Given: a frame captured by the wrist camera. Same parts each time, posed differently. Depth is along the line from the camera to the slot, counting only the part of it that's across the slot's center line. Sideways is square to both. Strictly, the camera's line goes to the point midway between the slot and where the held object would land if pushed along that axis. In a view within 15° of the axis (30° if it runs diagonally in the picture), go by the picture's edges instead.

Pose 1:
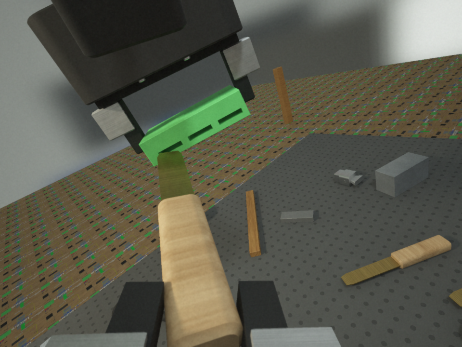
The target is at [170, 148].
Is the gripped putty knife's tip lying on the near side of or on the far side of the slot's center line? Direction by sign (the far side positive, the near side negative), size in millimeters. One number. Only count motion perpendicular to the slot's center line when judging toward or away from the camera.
2
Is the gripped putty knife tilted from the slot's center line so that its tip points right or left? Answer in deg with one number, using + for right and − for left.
-9
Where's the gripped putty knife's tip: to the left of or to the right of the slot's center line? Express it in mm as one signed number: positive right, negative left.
0
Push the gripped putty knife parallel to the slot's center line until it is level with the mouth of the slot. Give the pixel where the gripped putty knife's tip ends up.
[169, 151]

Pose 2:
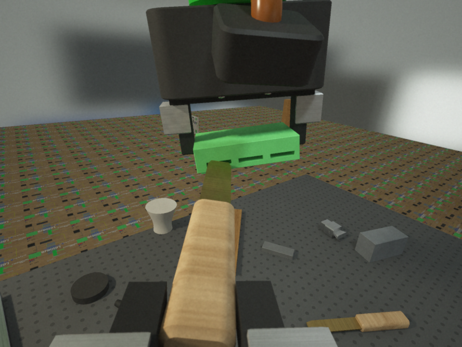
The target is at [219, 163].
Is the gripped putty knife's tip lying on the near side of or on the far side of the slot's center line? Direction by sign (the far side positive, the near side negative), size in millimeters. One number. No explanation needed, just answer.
-2
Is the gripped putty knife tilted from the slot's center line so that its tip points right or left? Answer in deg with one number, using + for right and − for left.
5
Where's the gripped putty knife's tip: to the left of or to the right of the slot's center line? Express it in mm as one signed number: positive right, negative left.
1
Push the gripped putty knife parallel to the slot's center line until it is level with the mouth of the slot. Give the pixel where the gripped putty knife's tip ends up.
[220, 161]

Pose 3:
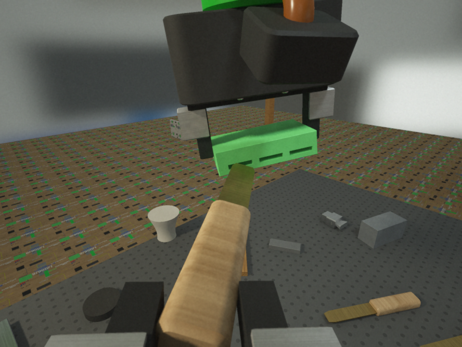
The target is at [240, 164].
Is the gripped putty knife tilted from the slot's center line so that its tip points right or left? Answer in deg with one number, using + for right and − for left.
16
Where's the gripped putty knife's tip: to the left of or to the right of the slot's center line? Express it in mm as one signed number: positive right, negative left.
2
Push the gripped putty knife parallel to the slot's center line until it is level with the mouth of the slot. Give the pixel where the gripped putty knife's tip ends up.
[243, 163]

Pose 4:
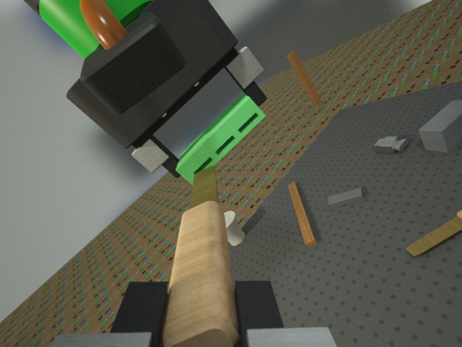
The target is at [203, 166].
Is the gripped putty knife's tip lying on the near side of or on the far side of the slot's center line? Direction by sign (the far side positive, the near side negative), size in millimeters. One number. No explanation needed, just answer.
-1
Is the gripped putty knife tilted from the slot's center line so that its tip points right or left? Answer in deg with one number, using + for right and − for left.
0
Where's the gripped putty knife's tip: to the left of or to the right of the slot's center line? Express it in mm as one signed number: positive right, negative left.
1
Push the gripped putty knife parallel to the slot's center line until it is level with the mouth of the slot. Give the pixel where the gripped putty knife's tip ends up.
[204, 165]

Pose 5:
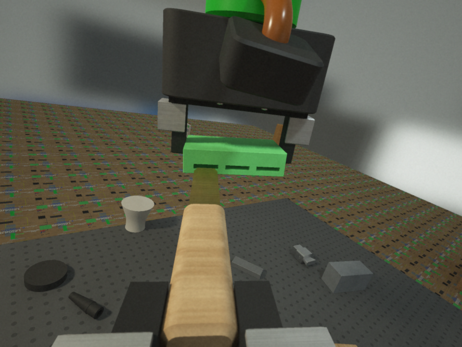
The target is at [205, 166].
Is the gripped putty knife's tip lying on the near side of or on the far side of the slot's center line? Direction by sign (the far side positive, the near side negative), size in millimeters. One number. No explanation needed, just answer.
0
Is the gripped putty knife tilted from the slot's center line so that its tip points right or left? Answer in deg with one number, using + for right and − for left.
0
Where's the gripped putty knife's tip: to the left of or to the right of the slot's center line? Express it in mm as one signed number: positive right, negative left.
0
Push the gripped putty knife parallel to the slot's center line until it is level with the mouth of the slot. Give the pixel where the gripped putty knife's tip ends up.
[205, 166]

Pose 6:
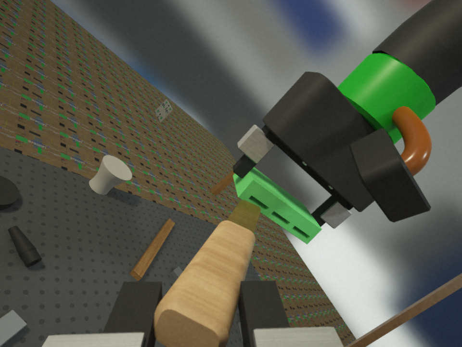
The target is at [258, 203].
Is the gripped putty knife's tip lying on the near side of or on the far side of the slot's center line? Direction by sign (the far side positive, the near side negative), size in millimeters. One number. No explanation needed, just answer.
-7
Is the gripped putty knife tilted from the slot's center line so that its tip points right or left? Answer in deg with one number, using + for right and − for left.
10
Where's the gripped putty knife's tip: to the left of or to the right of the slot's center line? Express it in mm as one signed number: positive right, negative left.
-6
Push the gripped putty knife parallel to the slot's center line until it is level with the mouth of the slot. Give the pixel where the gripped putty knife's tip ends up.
[249, 198]

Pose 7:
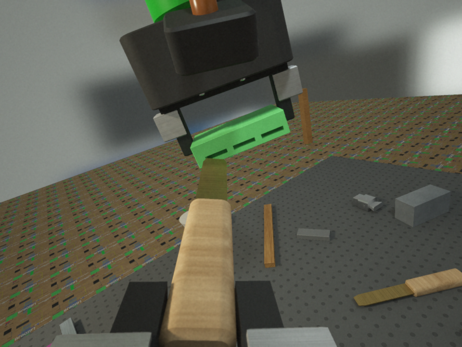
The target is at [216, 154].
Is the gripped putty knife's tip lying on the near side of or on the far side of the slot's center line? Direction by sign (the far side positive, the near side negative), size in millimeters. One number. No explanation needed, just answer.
-2
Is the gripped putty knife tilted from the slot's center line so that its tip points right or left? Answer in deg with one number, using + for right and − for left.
1
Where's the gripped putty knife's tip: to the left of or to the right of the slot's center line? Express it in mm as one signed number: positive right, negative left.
-1
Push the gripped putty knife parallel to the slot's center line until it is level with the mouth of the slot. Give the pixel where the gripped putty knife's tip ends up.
[215, 152]

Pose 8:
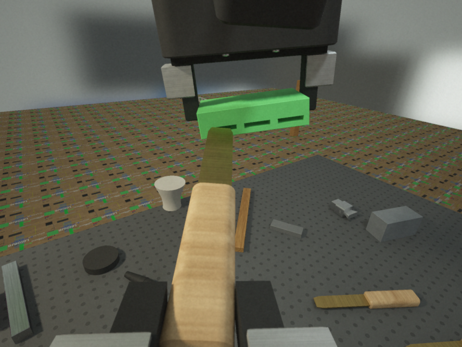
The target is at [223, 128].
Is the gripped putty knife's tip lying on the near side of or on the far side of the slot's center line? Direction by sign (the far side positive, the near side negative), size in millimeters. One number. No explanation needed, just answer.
-2
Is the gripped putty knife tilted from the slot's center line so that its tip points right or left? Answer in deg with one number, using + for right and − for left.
4
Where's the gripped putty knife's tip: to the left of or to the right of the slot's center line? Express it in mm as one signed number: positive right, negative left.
-2
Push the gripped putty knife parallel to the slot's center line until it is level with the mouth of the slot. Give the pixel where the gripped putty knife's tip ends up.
[221, 125]
